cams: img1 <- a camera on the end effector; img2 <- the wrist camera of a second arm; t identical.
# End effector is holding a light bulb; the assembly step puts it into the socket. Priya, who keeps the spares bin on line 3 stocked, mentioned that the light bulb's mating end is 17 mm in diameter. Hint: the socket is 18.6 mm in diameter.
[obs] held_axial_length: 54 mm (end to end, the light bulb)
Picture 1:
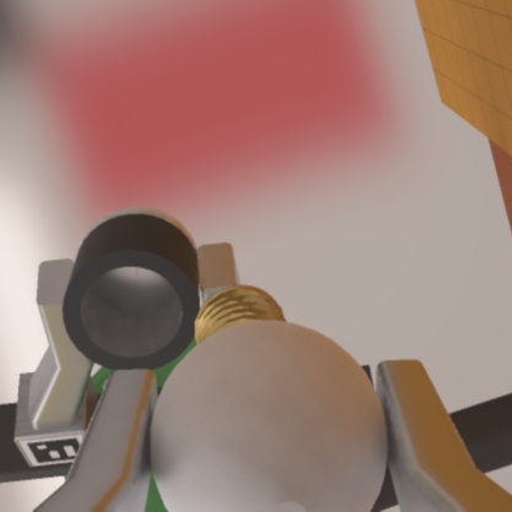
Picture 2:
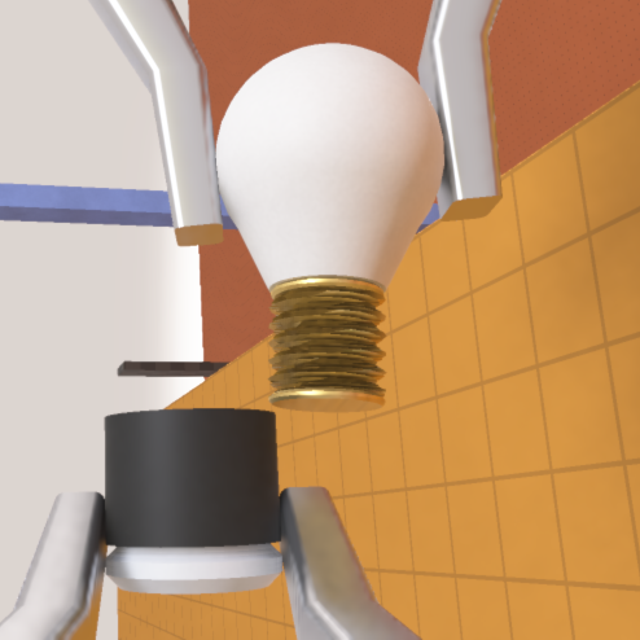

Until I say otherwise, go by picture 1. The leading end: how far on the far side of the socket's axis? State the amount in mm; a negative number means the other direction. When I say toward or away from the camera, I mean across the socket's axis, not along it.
1.8

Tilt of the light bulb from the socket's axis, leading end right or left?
Left

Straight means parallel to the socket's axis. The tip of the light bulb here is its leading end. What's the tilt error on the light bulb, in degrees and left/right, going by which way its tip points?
3° left

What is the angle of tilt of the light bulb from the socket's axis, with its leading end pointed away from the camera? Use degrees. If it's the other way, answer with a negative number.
2

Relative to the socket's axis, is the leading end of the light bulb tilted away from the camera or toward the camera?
Away

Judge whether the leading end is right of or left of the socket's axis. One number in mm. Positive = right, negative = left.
19.9
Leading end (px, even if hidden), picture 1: (239, 324)
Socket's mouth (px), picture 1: (131, 313)
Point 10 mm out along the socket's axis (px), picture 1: (127, 340)
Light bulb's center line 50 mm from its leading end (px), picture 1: (282, 495)
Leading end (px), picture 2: (326, 405)
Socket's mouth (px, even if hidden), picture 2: (189, 416)
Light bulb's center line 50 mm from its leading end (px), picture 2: (327, 84)
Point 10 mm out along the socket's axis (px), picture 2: (188, 349)
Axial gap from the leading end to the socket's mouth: 0.7 mm
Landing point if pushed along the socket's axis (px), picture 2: (326, 410)
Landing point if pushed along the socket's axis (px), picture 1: (239, 322)
